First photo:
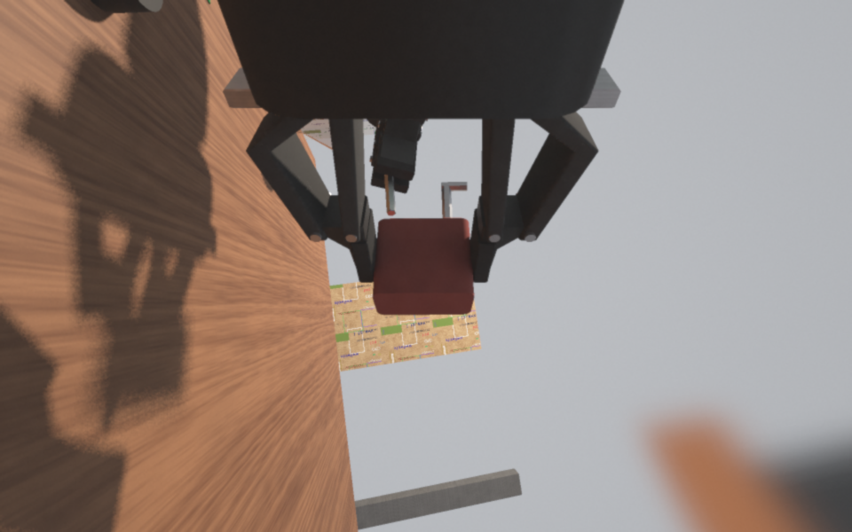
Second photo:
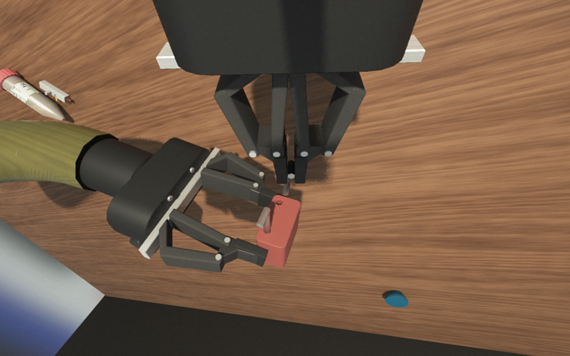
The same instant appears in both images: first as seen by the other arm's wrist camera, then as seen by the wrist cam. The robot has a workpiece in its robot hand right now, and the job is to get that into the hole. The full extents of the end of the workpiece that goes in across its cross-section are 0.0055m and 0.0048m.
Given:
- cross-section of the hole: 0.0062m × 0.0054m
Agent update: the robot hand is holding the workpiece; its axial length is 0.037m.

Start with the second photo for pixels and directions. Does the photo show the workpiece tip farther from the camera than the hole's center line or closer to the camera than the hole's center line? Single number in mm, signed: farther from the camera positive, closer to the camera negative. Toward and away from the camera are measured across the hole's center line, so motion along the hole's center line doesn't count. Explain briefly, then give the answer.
The second photo: leading end at [285, 193], hole at [279, 202]
The first photo: leading end at [391, 213], hole at [393, 225]
Let g be the gap along the axis, d the offset away from the second photo's camera, and s the offset to the right in the second photo
s ≈ 5.0 mm
In the second photo it looks 7.0 mm out along the axis: 0.56 g + 0.83 d - 0.02 s = 7.0
In the first photo it looks 7.0 mm out along the axis: 0.81 g + 0.11 d - 0.58 s = 7.0
Solving: g = 12.2 mm, d = 0.3 mm
Answer: 0.3
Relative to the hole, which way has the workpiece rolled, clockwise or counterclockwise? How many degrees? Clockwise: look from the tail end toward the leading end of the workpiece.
Unclear from this view: probably between 2° clockwise and 36° counterclockwise. I'd look again from closer, or from another side.
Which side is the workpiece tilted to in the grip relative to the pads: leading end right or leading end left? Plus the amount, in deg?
left, 9°
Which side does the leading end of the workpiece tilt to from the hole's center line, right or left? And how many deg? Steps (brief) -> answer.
Leading end at [285, 193]
30 mm back along its center line: [290, 168]
If it were straight, that would be at [286, 170]
The difference has a component of 4.1 px right
At about 1.3 px/mm, that's 4.1 / 1.3 = 3.2 mm
Its tail end leans asin(3.2 / 30) = 6° that way, so its leading end points left
Answer: left, 6°
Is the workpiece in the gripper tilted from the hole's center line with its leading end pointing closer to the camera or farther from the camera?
closer
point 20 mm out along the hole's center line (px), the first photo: [394, 197]
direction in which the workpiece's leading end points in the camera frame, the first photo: [0.10, 0.82, -0.57]
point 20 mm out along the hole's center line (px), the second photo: [279, 188]
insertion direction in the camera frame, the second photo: [-0.02, 0.64, 0.77]
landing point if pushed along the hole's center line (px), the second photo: [284, 201]
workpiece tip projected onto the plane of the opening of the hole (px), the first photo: [390, 230]
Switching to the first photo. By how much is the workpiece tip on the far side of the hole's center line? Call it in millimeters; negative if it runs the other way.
4.8
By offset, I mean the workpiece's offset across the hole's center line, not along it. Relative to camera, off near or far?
Far
